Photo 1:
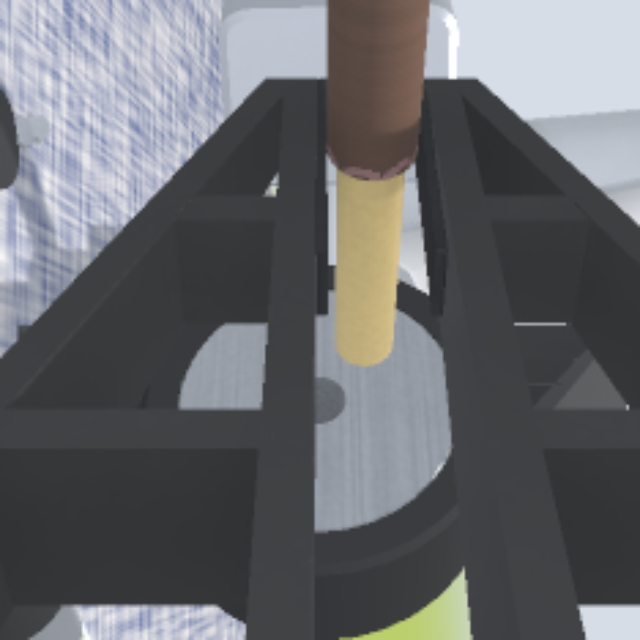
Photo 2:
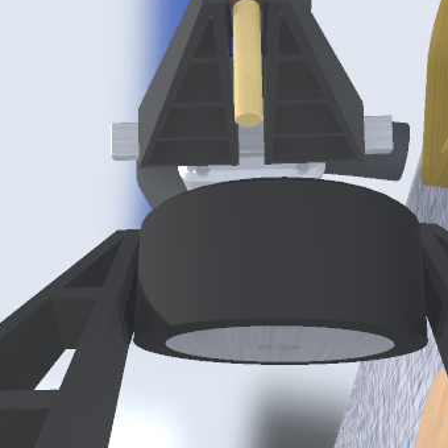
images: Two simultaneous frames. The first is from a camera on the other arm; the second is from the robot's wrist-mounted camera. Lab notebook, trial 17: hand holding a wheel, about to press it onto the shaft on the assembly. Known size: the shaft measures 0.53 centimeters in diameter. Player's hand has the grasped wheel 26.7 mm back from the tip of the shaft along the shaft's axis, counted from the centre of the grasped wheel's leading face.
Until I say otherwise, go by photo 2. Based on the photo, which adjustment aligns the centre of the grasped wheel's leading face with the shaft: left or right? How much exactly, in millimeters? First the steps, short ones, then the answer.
Leading end at (278, 235), shaft at (248, 120)
Gap along the axis ≈ 26.7 mm
Pushed straight on, it lands at (273, 82)
Its miss has a component of 25.5 px right
Scale that way ≈ 5.77 px/mm
Offset = 25.5 / 5.77 = 4.4 mm
Answer: Left, 4.4 mm

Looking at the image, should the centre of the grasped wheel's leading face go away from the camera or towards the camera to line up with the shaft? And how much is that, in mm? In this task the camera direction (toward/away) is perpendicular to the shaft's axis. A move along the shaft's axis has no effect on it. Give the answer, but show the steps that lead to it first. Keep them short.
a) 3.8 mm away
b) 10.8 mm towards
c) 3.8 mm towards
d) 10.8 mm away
Photo 2: leading end at (278, 235), shaft at (248, 120)
Photo 1: leading end at (318, 400), shaft at (363, 344)
Let g be the gap along the axis, d the offset away from photo 2's camera, and s the offset to the right in photo 2
s ≈ 4.4 mm
In photo 2 it looks 16.7 mm out along the axis: 0.85 g + 0.53 d - 0.01 s = 16.7
In photo 1 it looks 6.6 mm out along the axis: 0.58 g + 0.82 d + 0.03 s = 6.6
Solving: g = 26.4 mm, d = -10.8 mm
Answer: d
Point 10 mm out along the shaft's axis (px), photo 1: (361, 404)
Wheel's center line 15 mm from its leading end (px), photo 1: (323, 467)
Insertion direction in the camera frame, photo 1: [0.00, -0.69, -0.72]
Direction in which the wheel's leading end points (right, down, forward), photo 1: [-0.03, -0.70, -0.72]
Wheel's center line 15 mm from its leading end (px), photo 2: (278, 333)
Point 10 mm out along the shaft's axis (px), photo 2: (249, 170)
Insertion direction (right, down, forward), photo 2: [-0.02, -0.96, 0.26]
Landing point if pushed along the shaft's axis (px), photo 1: (317, 249)

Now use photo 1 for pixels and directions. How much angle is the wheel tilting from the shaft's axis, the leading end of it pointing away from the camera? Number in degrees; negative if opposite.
0

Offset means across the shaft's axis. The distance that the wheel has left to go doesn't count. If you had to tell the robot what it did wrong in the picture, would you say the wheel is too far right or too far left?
I'd say it's too far left.

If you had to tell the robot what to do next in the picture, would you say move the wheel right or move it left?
I'd say move it right.
